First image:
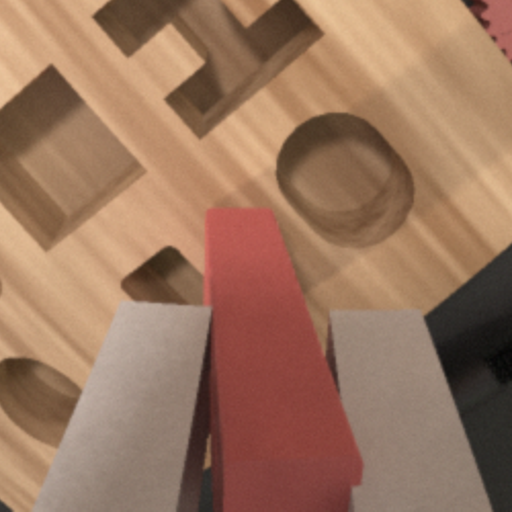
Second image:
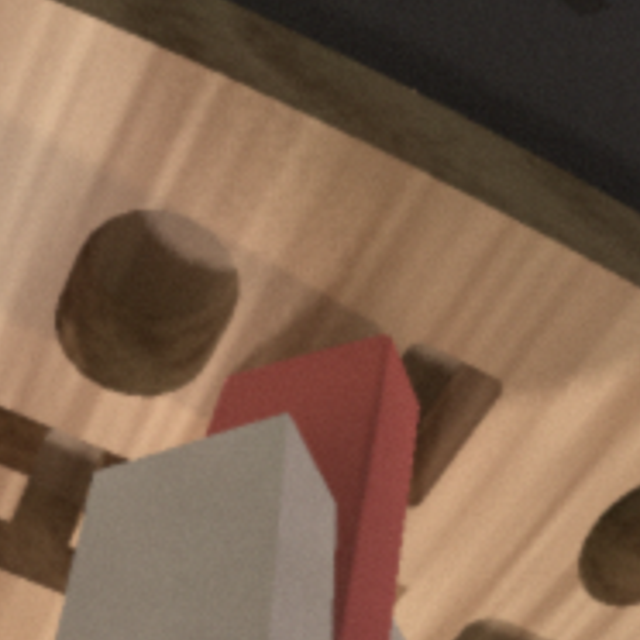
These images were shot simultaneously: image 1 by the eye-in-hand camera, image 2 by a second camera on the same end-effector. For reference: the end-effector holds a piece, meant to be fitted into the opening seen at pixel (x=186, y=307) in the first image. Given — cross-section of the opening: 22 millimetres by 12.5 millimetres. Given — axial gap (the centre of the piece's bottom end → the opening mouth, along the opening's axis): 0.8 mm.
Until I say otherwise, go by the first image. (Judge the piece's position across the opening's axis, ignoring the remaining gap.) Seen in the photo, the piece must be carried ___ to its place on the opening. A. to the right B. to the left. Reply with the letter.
B
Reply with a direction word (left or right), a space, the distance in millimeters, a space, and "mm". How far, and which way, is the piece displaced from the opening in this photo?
right 8.3 mm
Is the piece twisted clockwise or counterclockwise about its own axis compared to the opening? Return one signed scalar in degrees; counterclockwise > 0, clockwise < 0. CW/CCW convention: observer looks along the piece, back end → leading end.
-42.2
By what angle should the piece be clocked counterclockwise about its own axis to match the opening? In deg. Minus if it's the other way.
42.2
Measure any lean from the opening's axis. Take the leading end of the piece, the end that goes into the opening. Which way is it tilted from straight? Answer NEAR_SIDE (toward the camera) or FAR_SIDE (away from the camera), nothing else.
FAR_SIDE
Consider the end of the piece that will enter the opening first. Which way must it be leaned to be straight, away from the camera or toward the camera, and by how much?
Toward the camera, 2.1°
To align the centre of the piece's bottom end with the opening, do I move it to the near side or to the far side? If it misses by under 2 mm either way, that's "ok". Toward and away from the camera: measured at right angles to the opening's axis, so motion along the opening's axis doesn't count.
Far side
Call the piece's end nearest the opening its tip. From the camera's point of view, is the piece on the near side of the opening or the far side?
The near side.
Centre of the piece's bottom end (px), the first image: x=238, y=266
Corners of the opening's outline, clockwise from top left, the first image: x=116, y=283, x=170, y=241, x=256, y=328, x=202, y=367
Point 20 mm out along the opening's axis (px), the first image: x=180, y=367
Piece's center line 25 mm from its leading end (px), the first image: x=249, y=333
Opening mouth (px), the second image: x=415, y=429
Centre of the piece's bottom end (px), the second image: x=321, y=394
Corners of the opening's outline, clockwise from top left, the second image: x=414, y=337, x=509, y=384, x=415, y=511, x=326, y=472
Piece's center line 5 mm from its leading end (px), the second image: x=315, y=418
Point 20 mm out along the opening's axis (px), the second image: x=411, y=538
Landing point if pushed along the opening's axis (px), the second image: x=321, y=391
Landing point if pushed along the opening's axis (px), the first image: x=238, y=264
